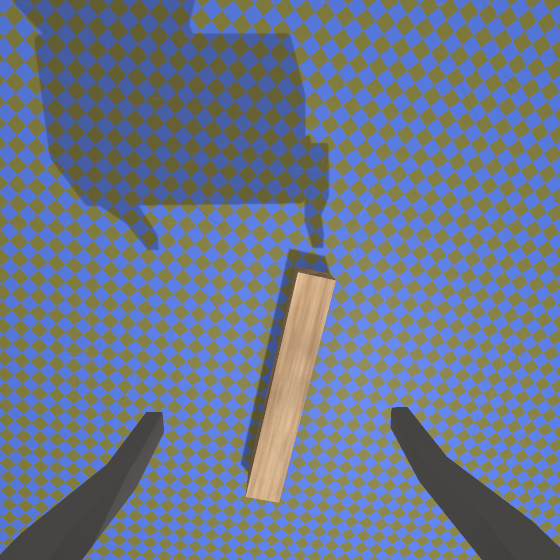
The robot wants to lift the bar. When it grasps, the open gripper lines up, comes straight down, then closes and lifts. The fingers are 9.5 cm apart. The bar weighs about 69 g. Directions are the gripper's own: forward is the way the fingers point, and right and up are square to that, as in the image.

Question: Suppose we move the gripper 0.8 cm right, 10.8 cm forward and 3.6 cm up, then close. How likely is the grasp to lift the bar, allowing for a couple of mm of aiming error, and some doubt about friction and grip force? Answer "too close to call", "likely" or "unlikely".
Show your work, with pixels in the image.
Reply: Open fingertips: (219, 283) and (355, 281)
Their height above the table: 1.3 cm
Way in: clear.
The fingers overlap it by 1.2 cm from their tips.
Width at the pads: 2.6 cm
Once gripped, the pads press on it about 5° from head-on.
Weight: about 69 g
Center of mass: (287, 386), 8.3 cm horizontally from the middle of where it's gripped
The pads can hold that.
Answer: likely

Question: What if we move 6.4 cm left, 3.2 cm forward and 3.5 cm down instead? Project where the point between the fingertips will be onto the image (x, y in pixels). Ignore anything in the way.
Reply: (155, 446)

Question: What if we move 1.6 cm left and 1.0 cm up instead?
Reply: (237, 398)

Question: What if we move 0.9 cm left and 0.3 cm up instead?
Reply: (256, 414)

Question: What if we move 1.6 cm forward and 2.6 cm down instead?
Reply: (278, 448)
